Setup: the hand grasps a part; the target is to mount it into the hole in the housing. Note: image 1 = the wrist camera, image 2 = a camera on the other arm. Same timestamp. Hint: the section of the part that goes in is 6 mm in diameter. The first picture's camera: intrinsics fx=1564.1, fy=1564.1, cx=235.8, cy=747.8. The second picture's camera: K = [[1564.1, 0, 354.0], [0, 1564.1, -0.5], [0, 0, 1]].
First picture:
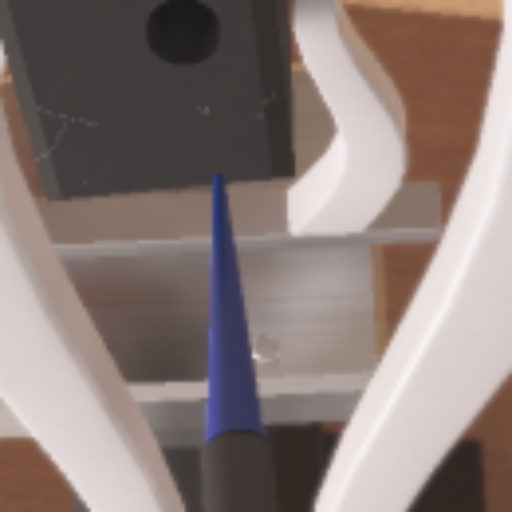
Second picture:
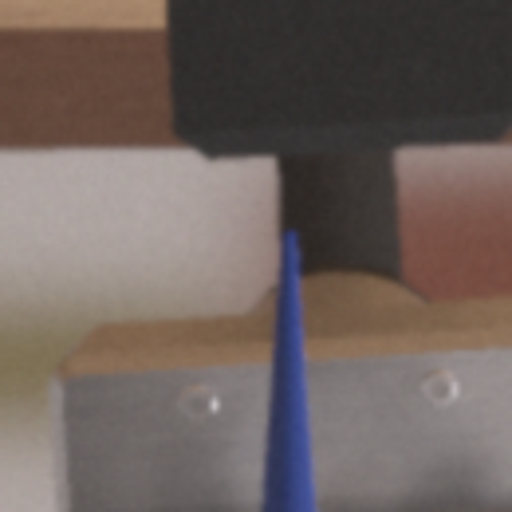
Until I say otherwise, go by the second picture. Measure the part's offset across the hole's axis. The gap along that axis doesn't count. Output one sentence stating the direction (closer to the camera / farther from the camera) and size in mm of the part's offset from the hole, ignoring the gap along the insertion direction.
The part is 12.3 mm closer to the camera.

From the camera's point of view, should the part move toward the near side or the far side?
Toward the far side.

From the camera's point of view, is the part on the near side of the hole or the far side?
The near side.

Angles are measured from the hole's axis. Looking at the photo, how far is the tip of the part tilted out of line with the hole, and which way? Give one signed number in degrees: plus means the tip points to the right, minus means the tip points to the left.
3°

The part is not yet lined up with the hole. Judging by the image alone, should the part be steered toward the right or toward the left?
Toward the right

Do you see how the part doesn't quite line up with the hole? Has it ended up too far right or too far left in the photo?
It's ended up too far left.

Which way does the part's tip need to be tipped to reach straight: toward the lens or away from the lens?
Toward the lens, by 10°.

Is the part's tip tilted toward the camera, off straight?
No.

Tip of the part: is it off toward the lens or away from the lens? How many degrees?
Away from the lens, 10°
